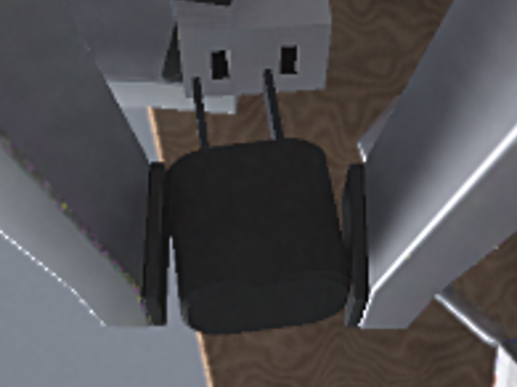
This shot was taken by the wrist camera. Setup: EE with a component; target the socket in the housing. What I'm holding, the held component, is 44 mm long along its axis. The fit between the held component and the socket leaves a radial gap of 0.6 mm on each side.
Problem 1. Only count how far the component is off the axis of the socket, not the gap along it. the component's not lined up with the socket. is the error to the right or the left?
to the left
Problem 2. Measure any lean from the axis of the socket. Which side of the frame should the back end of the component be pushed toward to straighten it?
Left
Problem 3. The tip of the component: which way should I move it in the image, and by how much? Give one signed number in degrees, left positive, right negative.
-3°
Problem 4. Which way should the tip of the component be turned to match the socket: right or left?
Right
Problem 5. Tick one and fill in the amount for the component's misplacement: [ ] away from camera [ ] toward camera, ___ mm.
Toward camera, 2 mm
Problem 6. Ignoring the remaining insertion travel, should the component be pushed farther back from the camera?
Yes.
